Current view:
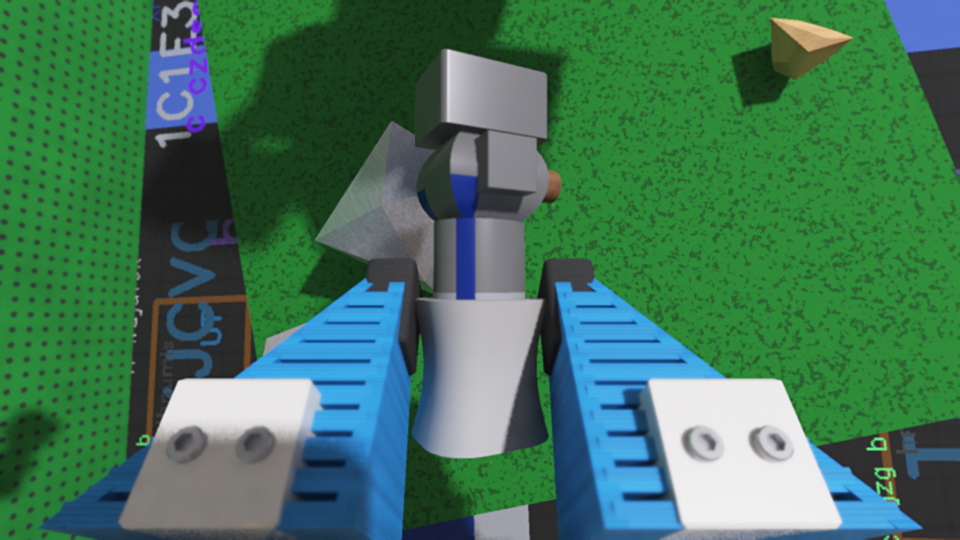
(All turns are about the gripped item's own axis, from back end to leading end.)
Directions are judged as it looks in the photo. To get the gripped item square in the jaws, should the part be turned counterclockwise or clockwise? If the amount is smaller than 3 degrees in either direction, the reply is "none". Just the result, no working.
counterclockwise

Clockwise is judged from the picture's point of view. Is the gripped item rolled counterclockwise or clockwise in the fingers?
clockwise

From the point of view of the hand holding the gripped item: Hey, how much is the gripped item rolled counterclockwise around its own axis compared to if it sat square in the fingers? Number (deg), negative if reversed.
-26
